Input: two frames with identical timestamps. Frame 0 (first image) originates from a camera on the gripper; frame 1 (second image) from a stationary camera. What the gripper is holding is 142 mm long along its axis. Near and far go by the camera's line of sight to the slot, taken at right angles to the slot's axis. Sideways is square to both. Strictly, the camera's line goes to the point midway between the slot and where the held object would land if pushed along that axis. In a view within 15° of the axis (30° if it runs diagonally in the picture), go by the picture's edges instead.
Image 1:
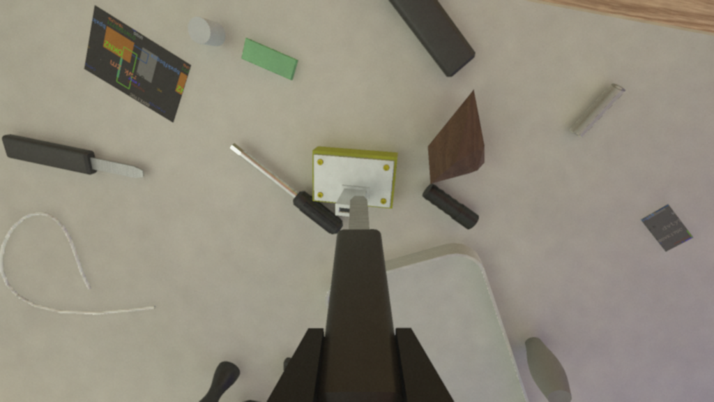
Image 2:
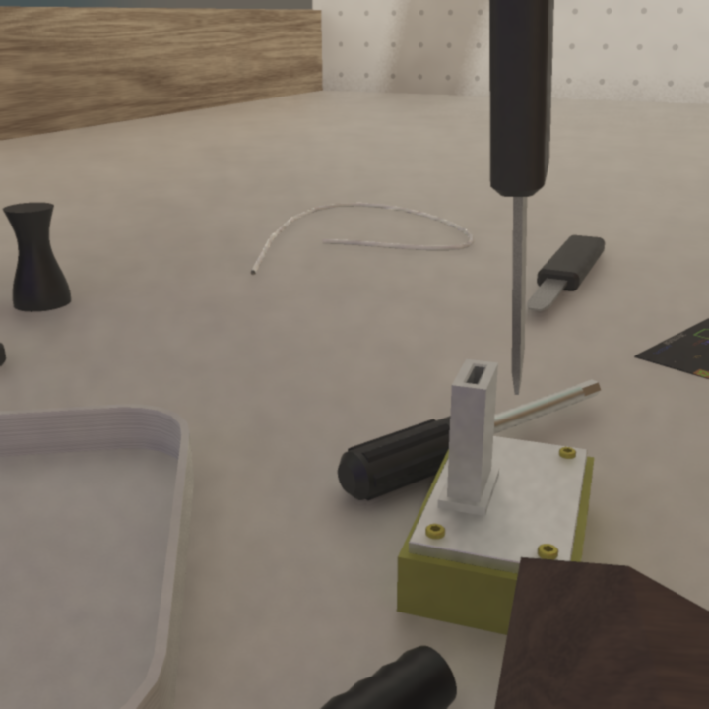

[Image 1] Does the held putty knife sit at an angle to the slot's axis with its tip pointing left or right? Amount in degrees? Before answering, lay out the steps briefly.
Tip at [358, 196]
50 mm back along its center line: [359, 233]
If it were straight, that would be at [345, 229]
The difference has a component of 14.1 px right
At about 1.86 px/mm, that's 14.1 / 1.86 = 7.6 mm
Its back end leans asin(7.6 / 50) = 9° that way, so its tip points left
Answer: Left, 9 deg
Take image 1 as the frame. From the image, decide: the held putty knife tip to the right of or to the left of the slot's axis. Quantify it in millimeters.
Right, 3.0 mm
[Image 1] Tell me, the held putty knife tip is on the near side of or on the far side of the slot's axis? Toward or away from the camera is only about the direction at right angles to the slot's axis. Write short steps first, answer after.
Image 1: tip at [358, 196], slot at [348, 210]
Image 2: tip at [517, 388], slot at [475, 373]
Let g be the gap along the axis, d the offset away from image 1's camera, and s the offset to the right in image 1
s ≈ 3.0 mm
In image 1 it looks -12.0 mm out along the axis: 0.44 g + 0.9 d - 0.01 s = -12.0
In image 2 it looks -3.0 mm out along the axis: 0.92 g + 0.18 d - 0.35 s = -3.0
Solving: g = 0.5 mm, d = -13.6 mm
Answer: Near side
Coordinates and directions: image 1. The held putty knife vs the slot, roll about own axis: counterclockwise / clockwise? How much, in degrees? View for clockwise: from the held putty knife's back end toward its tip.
Counterclockwise, 3 deg
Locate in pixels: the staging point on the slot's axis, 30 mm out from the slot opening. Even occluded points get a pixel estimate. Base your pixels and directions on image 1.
[339, 230]
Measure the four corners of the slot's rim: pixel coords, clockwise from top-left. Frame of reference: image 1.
[339, 208], [356, 209], [356, 213], [339, 211]
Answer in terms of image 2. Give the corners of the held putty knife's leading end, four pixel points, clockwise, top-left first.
[517, 381], [521, 381], [518, 395], [514, 394]
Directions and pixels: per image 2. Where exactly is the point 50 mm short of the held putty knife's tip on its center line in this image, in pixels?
[520, 194]
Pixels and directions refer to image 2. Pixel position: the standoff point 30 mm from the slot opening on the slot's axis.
[481, 262]
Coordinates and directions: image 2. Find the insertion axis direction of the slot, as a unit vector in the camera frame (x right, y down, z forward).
[0.01, 0.93, 0.37]
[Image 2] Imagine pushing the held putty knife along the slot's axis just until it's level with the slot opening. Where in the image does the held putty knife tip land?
[517, 390]
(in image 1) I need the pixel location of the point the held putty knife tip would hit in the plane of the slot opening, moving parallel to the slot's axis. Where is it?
[358, 196]
